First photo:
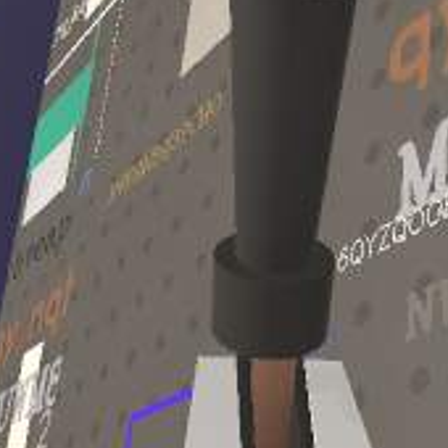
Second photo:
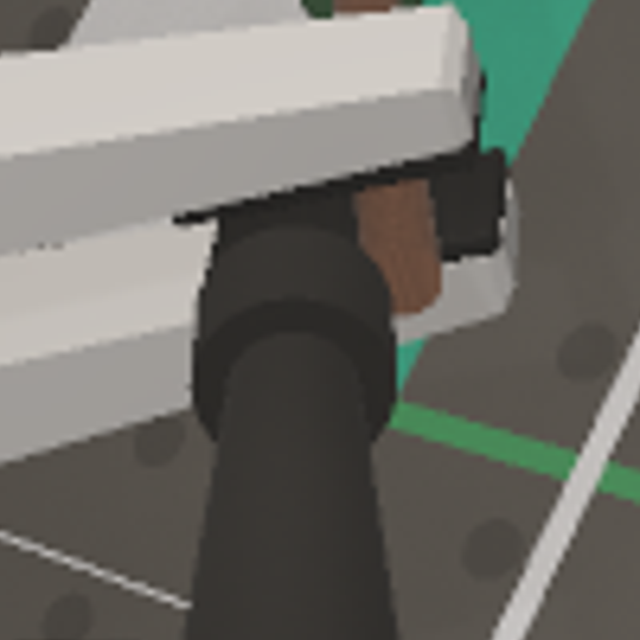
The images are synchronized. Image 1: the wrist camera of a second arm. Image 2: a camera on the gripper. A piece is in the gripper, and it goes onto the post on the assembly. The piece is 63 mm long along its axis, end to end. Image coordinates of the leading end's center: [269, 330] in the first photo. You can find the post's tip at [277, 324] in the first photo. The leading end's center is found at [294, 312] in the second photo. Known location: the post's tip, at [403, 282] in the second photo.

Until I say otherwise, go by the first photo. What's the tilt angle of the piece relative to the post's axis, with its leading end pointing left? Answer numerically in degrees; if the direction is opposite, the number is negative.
-0.6
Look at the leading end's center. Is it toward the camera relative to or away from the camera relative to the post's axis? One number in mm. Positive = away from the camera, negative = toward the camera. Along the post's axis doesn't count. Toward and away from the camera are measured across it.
-8
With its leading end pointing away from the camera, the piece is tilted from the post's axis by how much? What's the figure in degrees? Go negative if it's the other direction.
2.3
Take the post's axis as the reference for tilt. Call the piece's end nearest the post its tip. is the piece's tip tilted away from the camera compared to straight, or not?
yes
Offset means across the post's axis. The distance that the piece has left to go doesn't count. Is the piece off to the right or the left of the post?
It's off to the left.
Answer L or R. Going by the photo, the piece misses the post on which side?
L
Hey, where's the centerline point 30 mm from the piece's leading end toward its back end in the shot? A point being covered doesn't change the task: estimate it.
[287, 78]
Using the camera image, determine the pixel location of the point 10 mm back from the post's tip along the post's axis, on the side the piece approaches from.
[284, 250]
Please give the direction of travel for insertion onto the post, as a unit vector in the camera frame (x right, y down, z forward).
[-0.06, 0.87, 0.48]
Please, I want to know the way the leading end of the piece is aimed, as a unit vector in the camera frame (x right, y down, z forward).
[-0.05, 0.85, 0.52]
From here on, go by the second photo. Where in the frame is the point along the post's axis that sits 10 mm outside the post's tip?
[414, 358]
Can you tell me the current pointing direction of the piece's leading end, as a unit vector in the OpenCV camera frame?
[0.04, -0.59, 0.80]
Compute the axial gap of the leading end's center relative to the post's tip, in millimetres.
3 mm
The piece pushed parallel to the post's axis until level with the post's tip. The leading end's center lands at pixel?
[293, 289]
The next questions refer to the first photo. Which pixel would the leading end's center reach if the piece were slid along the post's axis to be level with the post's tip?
[267, 353]
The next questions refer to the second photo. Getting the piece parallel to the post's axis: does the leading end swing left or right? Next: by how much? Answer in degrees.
Left, 2.3°
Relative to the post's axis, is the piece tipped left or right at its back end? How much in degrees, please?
Left, 2.3°
